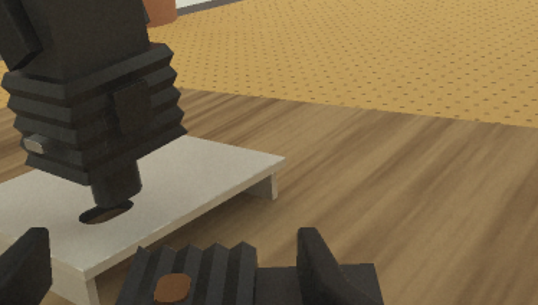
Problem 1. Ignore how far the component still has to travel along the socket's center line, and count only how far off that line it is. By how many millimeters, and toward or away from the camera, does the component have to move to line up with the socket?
8 mm away from the camera.
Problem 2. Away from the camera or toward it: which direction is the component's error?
Toward the camera.
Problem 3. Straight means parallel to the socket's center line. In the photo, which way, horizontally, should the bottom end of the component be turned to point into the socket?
Left
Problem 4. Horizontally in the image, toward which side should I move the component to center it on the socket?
The left.
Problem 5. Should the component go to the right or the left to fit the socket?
It should go to the left.
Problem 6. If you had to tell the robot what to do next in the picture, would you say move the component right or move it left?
I'd say move it left.
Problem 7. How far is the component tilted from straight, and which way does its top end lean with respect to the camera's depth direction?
2.5 degrees, top end toward the camera
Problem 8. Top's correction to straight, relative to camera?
2.5° away from the camera.
